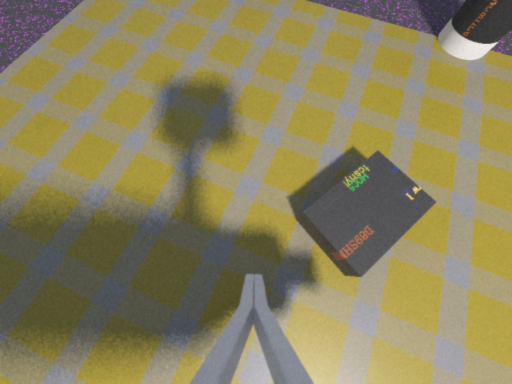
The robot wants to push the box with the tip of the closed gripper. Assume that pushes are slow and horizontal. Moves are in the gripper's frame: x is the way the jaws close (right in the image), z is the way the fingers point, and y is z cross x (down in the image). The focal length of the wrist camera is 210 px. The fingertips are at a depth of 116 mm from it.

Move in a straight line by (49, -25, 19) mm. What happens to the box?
It slides along with almost no turn.
